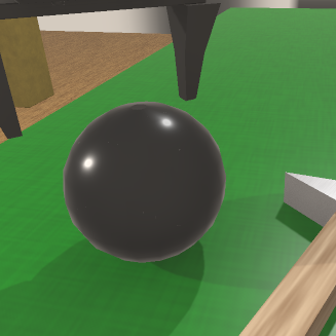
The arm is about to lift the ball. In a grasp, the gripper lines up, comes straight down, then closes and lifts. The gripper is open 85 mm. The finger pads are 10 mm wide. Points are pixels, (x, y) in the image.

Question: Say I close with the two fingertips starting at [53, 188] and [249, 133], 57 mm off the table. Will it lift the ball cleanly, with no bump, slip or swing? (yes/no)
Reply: no
